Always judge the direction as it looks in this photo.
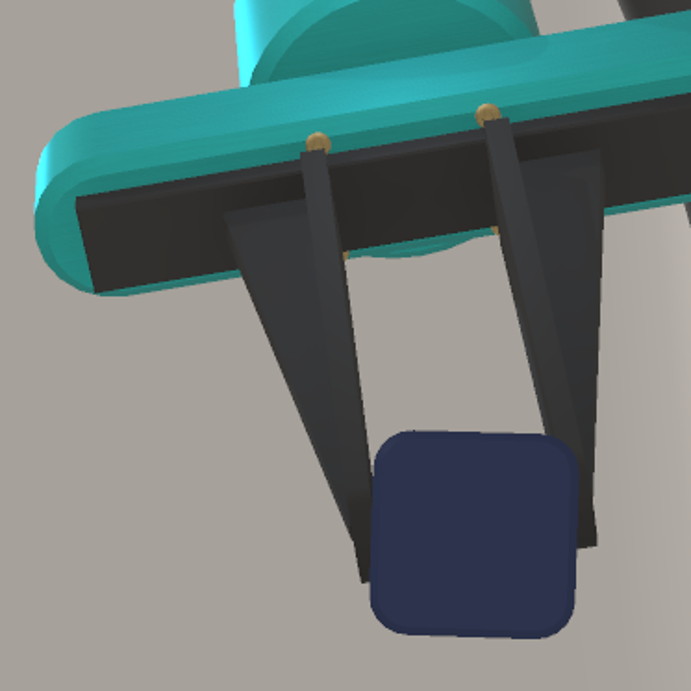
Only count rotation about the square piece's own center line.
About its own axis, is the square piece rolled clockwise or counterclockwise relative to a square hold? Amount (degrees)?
clockwise, 11°
